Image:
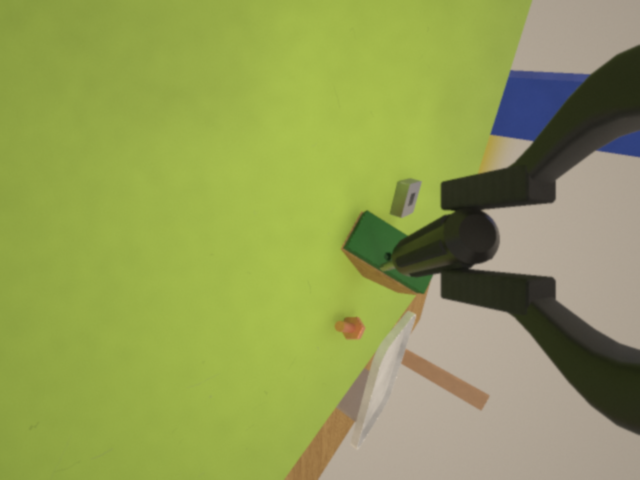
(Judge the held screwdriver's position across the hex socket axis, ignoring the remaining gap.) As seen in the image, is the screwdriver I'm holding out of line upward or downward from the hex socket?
downward
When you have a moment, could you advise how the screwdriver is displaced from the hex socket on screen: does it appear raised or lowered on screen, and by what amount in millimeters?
Lowered, 6.3 mm
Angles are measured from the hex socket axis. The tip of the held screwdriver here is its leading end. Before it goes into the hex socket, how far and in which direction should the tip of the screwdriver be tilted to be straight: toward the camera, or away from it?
7° toward the camera
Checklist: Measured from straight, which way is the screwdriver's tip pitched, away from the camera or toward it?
The tip is pitched 7° away from the camera.
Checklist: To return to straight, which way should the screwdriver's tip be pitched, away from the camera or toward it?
The tip should be pitched 7° toward the camera.
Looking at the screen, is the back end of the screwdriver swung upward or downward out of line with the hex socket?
upward
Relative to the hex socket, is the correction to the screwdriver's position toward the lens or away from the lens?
Away from the lens
